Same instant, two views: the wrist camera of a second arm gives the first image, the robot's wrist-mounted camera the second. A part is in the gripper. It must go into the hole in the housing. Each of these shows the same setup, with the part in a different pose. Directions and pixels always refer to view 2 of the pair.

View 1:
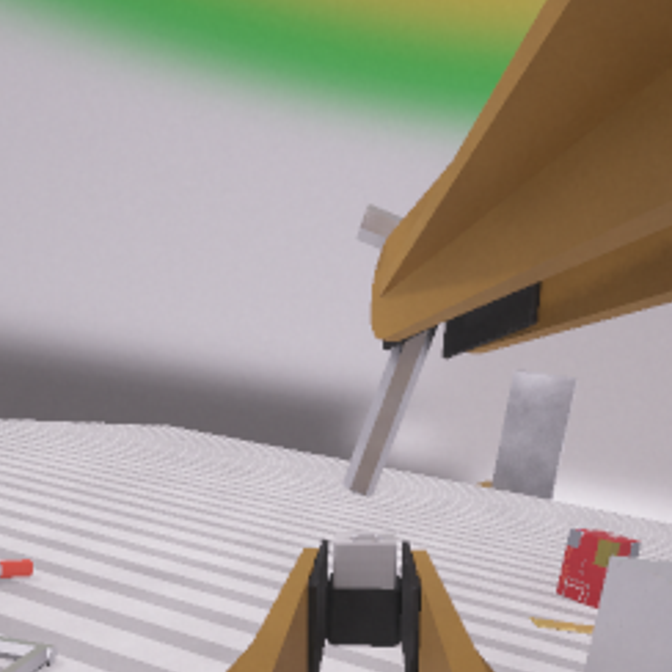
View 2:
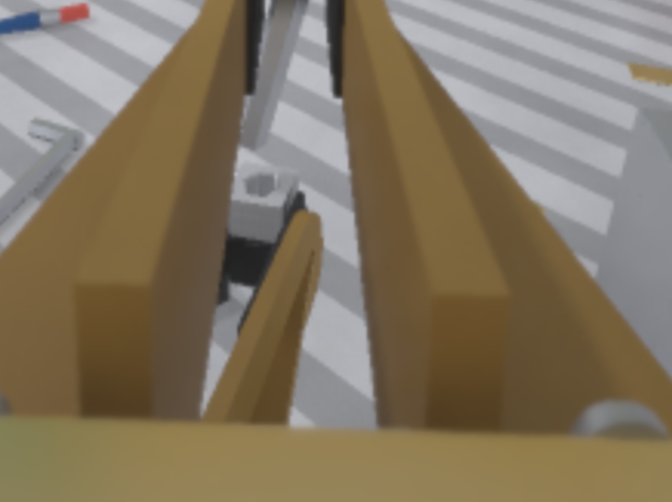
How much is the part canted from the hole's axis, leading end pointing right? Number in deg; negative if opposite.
-18
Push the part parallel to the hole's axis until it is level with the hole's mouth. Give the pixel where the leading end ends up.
(254, 178)

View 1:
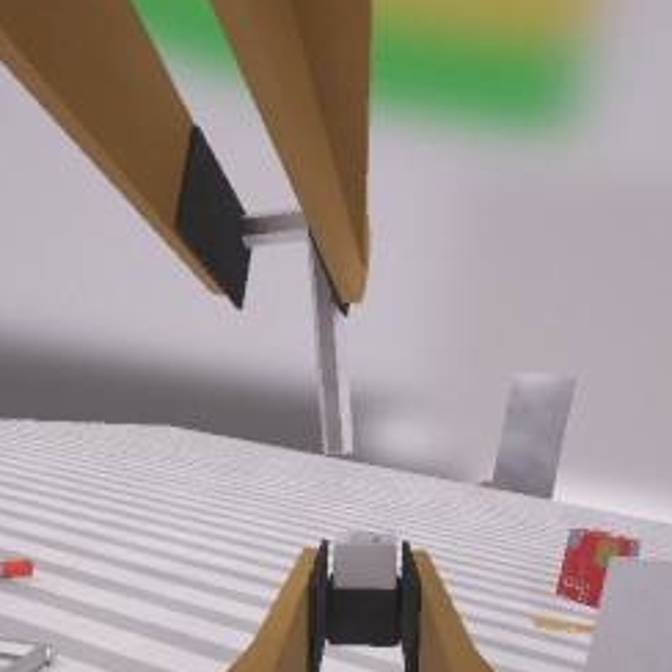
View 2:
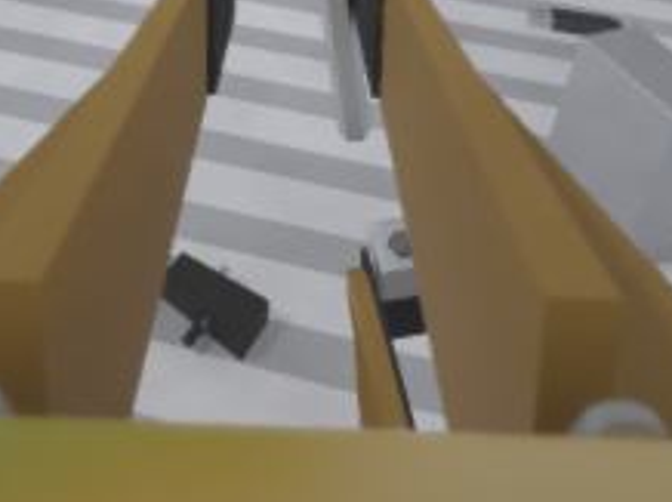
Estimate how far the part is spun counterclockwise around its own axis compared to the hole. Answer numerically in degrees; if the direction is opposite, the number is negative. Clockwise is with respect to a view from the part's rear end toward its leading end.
-10
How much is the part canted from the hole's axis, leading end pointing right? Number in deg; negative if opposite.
5
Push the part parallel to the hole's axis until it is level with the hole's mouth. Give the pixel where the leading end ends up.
(355, 184)

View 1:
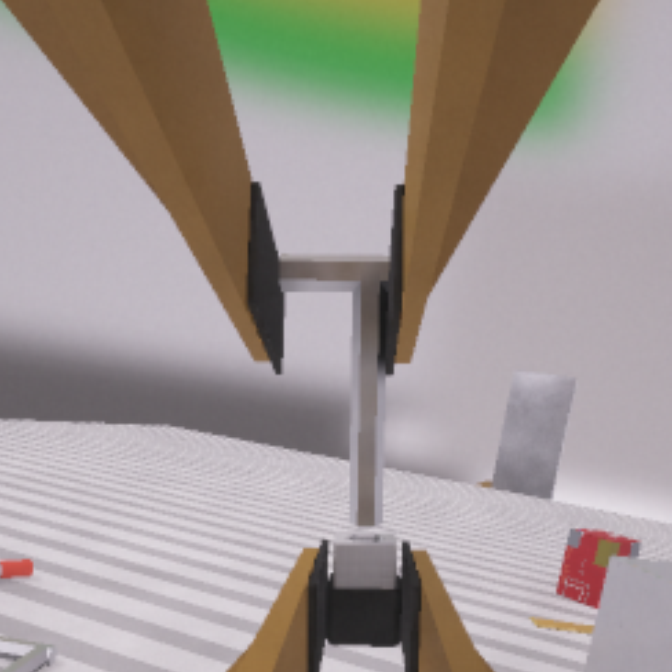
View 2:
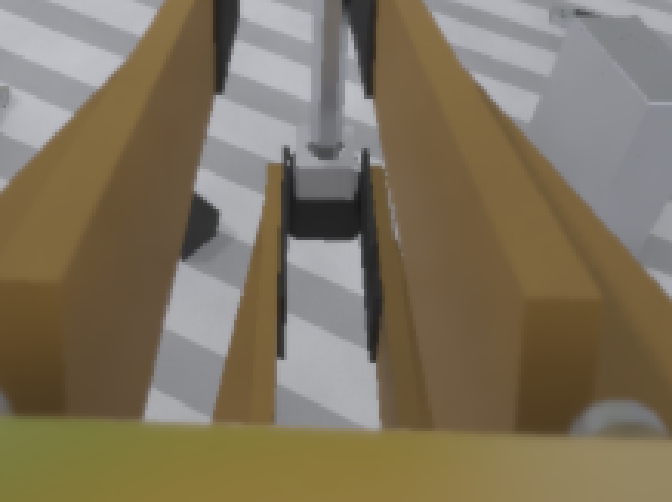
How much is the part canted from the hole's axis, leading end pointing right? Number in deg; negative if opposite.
0
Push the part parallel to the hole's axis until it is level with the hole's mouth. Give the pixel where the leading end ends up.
(325, 146)
